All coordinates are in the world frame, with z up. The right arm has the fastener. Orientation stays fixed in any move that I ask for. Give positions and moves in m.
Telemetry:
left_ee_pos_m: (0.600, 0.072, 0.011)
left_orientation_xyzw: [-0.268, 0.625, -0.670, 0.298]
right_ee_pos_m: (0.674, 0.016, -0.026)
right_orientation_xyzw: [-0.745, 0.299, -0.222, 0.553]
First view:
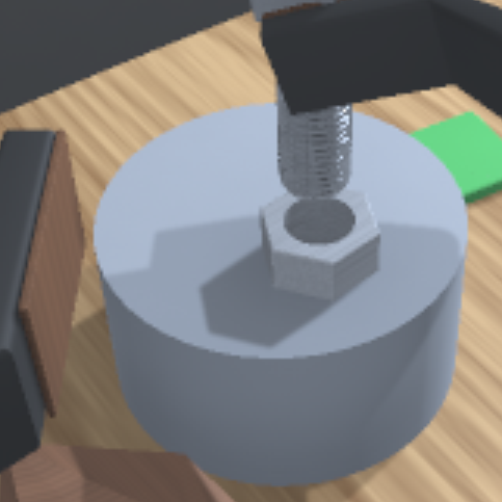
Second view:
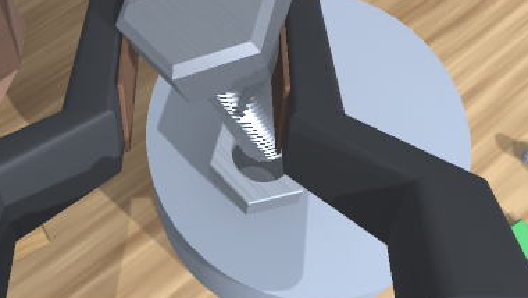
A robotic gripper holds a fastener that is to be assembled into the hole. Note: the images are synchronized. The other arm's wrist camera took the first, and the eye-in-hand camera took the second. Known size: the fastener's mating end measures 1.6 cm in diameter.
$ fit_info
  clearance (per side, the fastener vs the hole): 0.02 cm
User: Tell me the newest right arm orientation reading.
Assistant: [-0.745, 0.299, -0.222, 0.553]
